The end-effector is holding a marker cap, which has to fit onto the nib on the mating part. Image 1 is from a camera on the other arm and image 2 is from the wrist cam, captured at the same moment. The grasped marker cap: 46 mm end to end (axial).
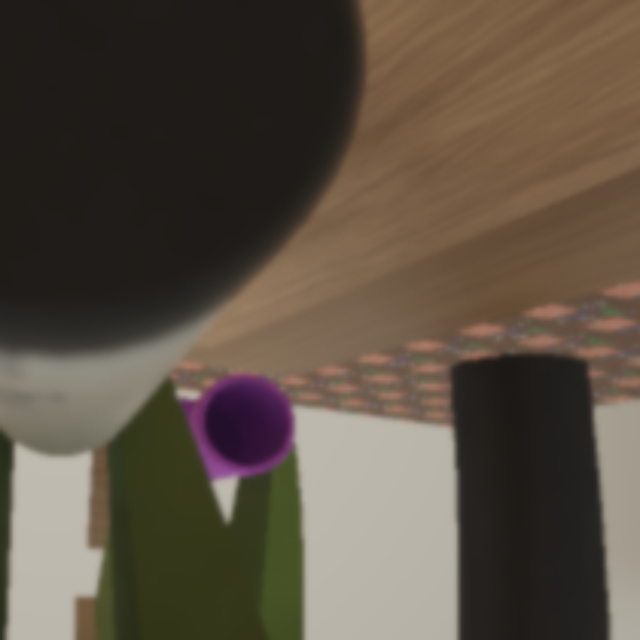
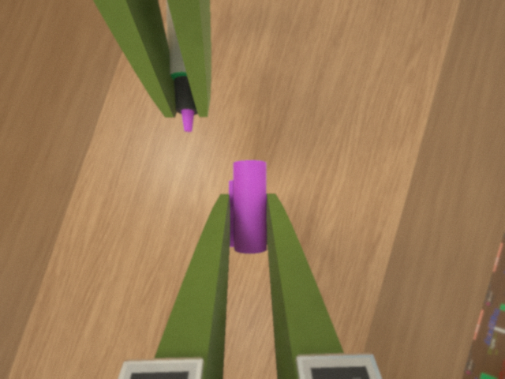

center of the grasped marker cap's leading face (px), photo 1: [246, 422]
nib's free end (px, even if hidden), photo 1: [60, 402]
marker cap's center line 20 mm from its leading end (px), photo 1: [224, 432]
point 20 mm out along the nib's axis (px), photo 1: [60, 415]
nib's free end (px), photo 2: [188, 131]
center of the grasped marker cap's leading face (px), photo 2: [249, 162]
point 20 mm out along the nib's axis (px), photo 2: [189, 168]
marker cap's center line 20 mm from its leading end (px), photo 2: [250, 200]
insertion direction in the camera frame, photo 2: [-0.02, -1.00, 0.00]
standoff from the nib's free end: 17.9 mm
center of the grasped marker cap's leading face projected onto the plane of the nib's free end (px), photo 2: [248, 129]
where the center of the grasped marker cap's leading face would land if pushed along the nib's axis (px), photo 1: [271, 412]
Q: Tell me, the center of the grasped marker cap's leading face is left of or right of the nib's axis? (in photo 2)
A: right
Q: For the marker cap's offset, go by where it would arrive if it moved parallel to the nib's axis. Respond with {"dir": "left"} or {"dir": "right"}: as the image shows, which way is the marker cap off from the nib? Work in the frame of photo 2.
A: {"dir": "right"}
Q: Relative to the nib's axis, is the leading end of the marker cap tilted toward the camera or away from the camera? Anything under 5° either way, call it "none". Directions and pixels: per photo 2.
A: none
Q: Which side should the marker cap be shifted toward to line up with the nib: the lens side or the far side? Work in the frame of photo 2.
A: the far side
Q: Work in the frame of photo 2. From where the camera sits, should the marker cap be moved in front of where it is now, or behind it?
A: behind
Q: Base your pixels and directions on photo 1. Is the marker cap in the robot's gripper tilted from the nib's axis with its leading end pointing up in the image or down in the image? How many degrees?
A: 1° up
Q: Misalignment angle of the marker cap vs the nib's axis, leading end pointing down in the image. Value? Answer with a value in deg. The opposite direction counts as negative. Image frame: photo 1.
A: -1
